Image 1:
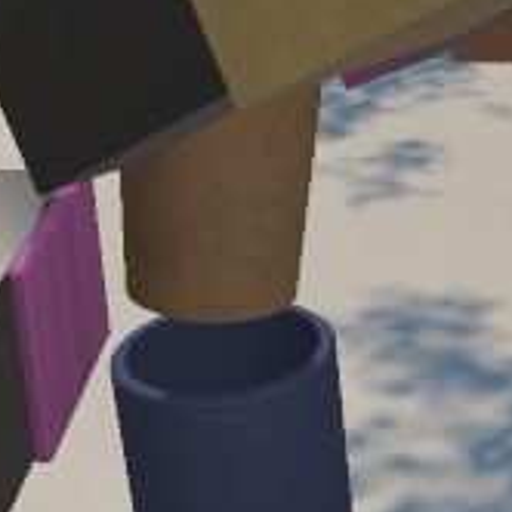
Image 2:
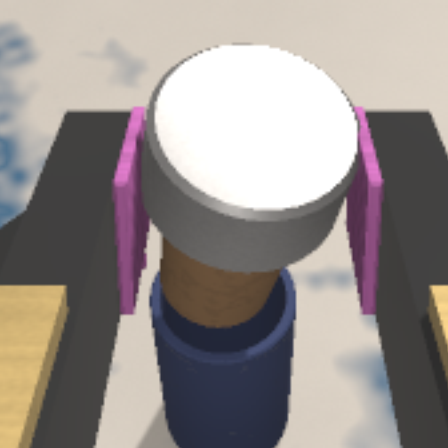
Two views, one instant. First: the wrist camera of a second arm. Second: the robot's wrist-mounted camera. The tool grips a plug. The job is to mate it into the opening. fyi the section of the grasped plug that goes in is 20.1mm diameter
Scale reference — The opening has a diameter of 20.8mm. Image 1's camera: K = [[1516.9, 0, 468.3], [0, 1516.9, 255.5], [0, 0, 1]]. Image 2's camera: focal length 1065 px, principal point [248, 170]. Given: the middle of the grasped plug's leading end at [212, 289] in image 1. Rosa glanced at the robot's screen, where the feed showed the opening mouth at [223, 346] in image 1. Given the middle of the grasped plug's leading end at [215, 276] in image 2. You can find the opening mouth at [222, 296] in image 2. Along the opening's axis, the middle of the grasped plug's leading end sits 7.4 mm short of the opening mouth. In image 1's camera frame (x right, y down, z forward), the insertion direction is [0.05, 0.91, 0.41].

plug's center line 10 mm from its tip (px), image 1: [215, 198]
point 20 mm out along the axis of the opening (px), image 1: [200, 172]
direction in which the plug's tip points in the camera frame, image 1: [-0.09, 0.94, 0.33]
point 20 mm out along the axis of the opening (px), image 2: [220, 227]
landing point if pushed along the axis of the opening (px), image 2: [216, 300]
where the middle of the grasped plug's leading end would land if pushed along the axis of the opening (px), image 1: [220, 352]

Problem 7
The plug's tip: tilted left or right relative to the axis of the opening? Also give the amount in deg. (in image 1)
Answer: 9° left

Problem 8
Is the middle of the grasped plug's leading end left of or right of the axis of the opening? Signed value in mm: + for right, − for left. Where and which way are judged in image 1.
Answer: 0

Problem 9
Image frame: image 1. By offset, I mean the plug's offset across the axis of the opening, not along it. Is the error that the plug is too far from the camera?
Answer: No

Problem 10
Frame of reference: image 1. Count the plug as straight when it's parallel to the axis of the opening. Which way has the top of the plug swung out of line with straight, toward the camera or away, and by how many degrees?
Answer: Away from the camera, 3°

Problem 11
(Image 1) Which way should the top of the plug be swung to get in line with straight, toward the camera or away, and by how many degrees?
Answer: Toward the camera, 3°
